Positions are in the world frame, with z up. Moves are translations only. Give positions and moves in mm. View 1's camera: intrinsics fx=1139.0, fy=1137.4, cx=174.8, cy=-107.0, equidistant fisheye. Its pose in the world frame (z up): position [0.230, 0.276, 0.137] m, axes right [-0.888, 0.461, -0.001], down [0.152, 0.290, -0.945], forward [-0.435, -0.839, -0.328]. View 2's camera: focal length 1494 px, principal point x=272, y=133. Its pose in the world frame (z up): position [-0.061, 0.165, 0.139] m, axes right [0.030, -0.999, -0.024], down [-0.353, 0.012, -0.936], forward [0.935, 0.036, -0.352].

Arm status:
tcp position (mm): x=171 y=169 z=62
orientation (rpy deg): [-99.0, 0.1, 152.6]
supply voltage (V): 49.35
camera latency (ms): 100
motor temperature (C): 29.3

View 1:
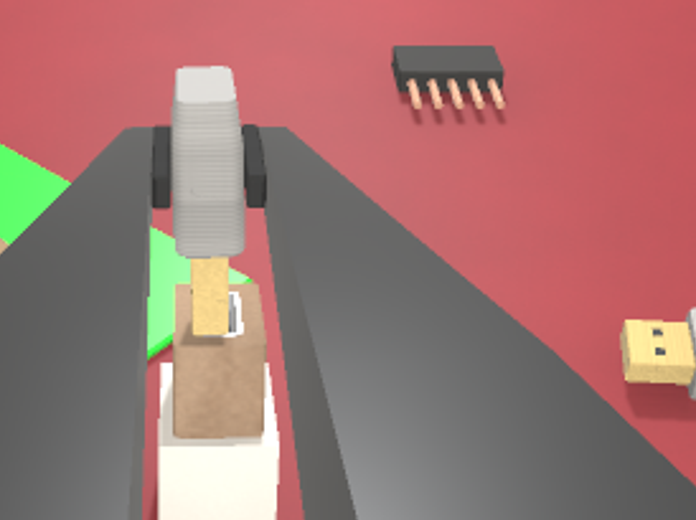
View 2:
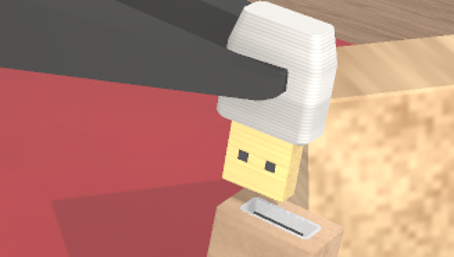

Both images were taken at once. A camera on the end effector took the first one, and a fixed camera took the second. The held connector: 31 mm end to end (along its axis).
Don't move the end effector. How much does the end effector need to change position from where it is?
x=0 y=0 z=0

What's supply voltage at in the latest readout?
49.35 V

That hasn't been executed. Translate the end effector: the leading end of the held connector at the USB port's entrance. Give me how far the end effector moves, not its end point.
x=-4 y=-4 z=-4
